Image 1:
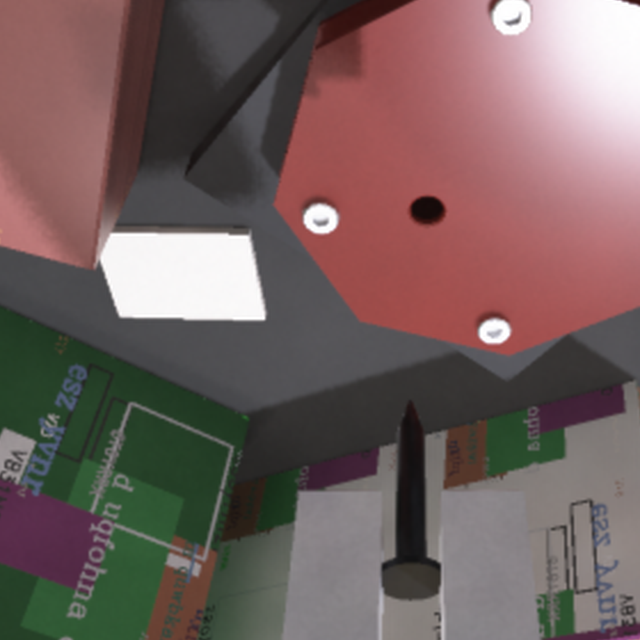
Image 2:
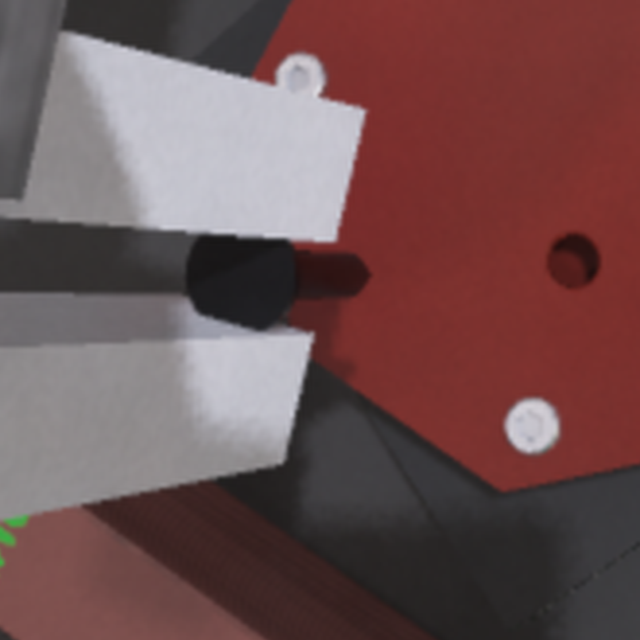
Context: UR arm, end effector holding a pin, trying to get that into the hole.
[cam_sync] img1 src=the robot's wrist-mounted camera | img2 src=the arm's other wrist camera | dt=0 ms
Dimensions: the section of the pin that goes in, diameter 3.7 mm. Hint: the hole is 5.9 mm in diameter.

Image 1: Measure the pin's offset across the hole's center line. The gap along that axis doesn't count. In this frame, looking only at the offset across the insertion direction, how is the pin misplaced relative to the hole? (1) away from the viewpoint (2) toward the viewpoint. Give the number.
2
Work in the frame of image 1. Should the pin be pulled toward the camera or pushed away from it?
pushed
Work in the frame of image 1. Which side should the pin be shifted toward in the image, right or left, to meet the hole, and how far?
Right, 2.8 mm
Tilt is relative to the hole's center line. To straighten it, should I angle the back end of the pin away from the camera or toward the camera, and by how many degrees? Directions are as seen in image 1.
Toward the camera, 5 degrees
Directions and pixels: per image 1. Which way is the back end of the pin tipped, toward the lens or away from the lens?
Away from the lens
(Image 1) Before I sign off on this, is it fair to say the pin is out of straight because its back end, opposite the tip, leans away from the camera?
Yes
